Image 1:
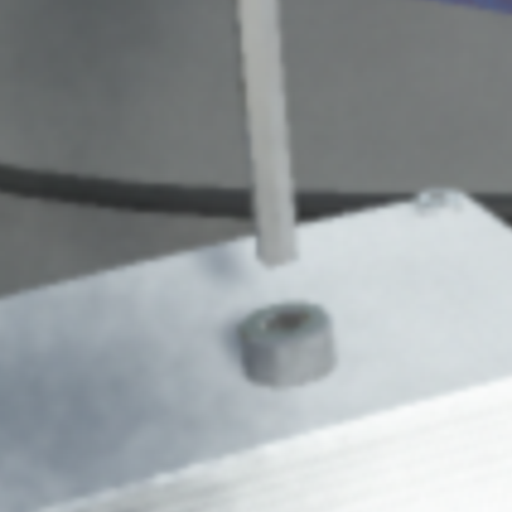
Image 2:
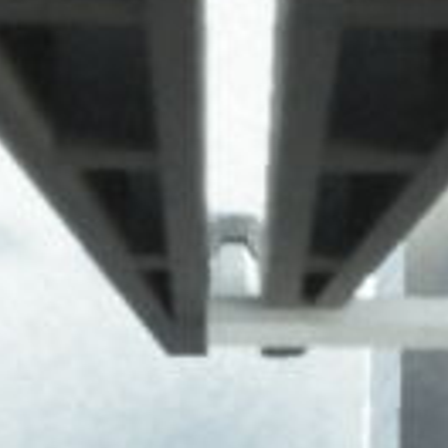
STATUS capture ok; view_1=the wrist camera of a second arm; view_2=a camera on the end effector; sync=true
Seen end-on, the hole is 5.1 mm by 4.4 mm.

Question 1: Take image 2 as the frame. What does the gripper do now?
It's lined up and straight, so guide it straight in.
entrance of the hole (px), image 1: (285, 320)
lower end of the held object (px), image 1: (278, 260)
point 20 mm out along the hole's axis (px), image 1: (265, 130)
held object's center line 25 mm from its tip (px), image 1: (255, 14)
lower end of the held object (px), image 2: (233, 262)
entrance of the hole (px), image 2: (233, 257)
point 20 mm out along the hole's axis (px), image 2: (234, 272)
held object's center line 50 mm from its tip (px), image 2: (234, 307)
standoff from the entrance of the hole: 6.5 mm
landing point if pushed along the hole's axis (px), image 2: (233, 258)
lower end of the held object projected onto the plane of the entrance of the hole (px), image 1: (284, 320)
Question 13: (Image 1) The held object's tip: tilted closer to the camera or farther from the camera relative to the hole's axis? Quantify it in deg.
0.0°
